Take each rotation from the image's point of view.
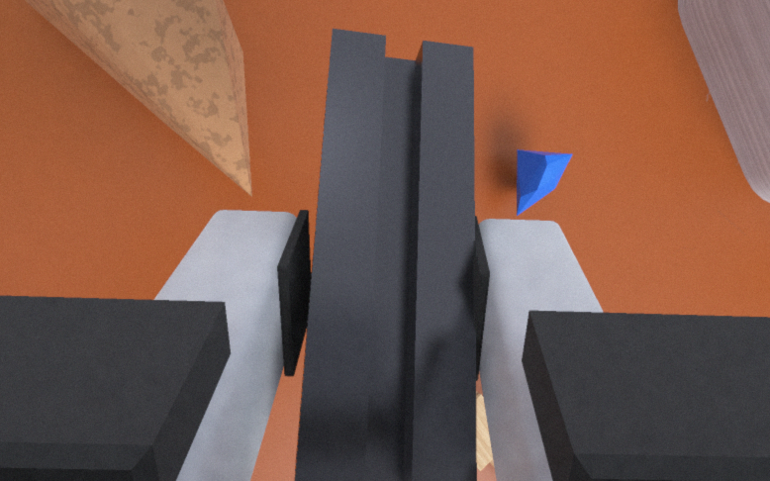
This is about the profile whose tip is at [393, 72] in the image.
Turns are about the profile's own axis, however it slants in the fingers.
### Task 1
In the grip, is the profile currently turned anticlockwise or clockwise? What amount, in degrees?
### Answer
Clockwise, 9°
